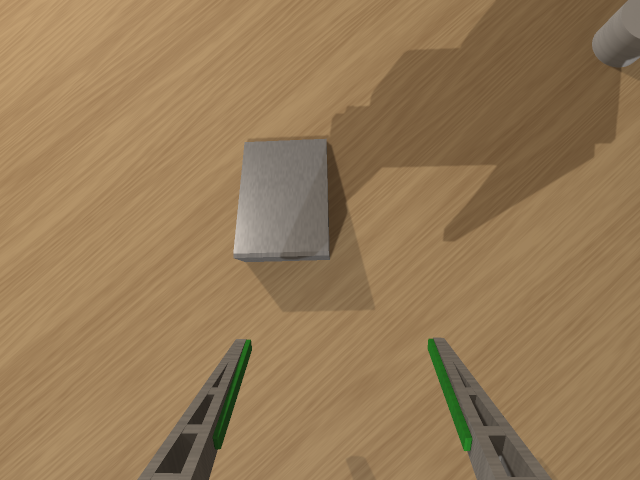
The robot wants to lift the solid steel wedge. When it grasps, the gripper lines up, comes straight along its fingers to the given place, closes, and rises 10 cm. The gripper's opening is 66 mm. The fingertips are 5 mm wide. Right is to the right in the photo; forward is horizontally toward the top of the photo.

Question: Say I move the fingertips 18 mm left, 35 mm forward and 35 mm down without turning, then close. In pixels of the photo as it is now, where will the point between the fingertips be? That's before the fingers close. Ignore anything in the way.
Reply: (299, 258)

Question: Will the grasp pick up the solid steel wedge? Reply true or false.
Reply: false
